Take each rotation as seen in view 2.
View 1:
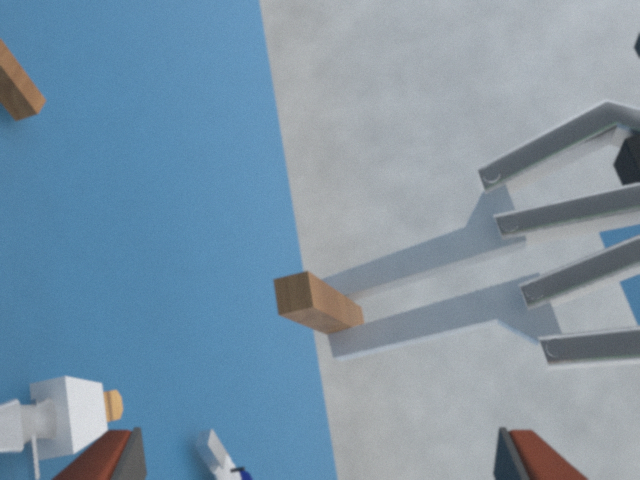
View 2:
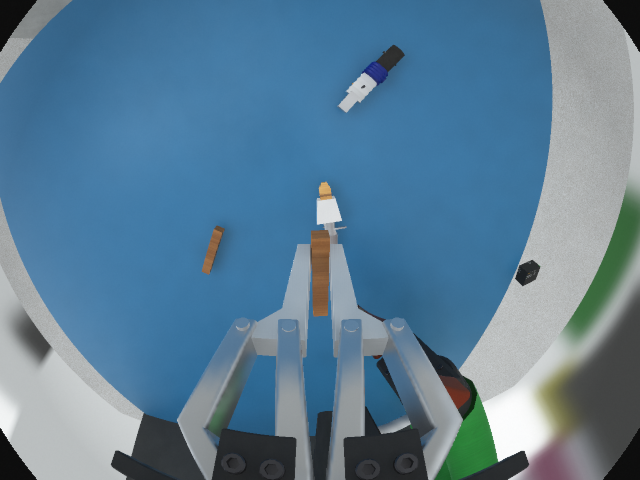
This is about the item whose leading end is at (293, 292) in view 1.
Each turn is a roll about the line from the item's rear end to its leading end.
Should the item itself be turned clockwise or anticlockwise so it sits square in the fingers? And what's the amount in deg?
Clockwise, 4°
